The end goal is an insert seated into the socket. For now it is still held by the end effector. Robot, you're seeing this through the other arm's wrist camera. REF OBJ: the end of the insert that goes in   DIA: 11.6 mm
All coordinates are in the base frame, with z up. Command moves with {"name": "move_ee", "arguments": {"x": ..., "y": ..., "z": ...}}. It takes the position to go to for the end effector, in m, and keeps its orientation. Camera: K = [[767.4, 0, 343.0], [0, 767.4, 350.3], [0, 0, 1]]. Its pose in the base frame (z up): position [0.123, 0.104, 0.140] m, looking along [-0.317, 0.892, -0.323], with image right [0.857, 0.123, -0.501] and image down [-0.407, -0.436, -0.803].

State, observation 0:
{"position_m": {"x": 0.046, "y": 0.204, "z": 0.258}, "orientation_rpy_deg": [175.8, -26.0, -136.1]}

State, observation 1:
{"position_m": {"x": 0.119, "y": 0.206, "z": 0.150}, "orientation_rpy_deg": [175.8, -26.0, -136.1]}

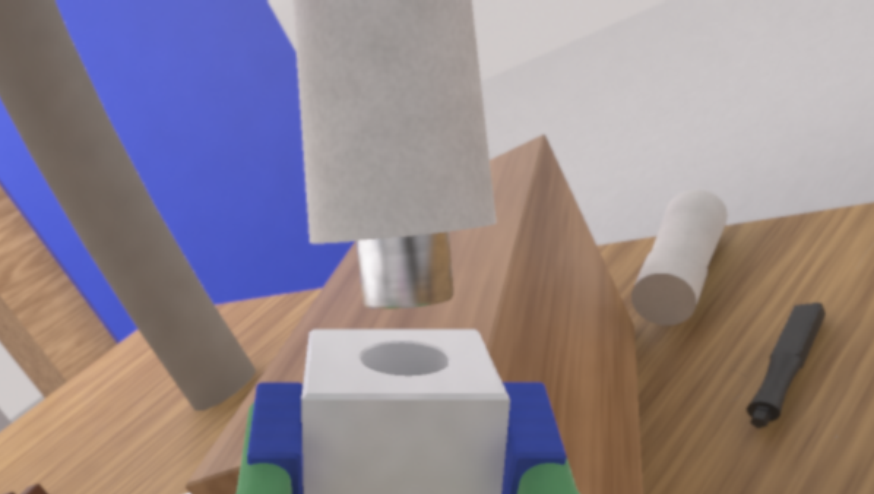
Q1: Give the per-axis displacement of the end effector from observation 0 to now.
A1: {"x": 0.073, "y": 0.002, "z": -0.108}
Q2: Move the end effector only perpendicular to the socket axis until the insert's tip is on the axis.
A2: {"name": "move_ee", "arguments": {"x": 0.118, "y": 0.219, "z": 0.150}}
